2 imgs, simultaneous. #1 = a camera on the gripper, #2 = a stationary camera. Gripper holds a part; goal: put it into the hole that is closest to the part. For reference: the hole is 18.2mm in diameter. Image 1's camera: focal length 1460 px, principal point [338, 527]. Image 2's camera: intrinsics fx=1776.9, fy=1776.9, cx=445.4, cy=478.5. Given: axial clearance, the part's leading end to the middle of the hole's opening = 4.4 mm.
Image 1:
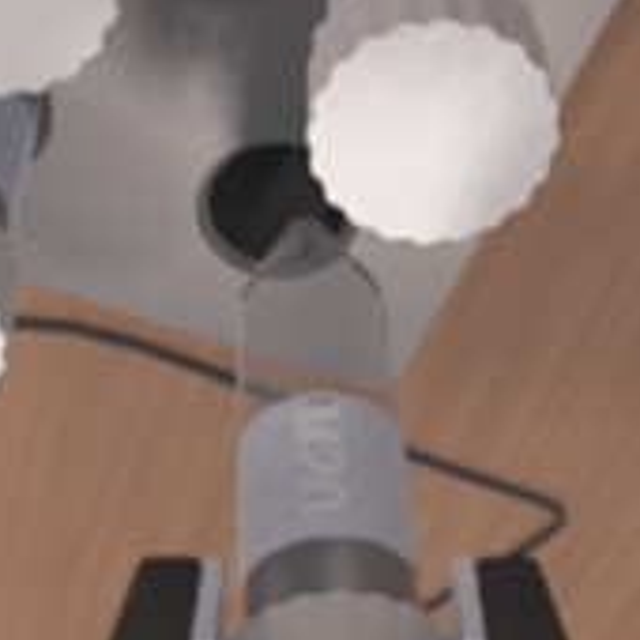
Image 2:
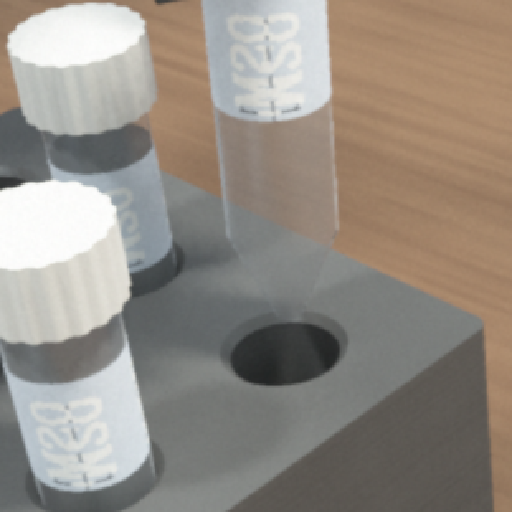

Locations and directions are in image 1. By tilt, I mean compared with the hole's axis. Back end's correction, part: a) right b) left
b
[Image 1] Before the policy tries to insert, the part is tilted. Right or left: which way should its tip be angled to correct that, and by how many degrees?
Right, 2 degrees
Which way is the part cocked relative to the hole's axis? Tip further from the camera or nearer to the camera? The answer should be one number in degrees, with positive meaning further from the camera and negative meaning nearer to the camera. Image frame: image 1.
-2
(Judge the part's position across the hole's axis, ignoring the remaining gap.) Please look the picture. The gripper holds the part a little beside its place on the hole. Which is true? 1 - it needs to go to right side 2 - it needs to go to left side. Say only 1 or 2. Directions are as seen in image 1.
2
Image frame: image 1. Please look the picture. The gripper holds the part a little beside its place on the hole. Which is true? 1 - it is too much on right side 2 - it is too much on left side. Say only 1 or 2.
1
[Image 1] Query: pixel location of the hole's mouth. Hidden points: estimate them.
[278, 212]
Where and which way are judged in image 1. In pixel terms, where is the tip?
[305, 232]
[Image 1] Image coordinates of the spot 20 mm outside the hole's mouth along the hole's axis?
[275, 308]
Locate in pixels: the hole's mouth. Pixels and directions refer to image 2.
[284, 347]
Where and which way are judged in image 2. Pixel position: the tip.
[289, 312]
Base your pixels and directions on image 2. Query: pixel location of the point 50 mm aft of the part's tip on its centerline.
[266, 26]
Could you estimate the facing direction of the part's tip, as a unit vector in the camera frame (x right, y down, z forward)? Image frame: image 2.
[0.01, 0.78, 0.63]
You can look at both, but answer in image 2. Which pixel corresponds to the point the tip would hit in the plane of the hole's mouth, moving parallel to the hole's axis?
[292, 334]
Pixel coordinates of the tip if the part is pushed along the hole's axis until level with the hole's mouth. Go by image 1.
[305, 211]
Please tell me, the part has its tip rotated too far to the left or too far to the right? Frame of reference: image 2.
Too far to the left.
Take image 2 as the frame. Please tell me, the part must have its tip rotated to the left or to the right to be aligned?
To the right.
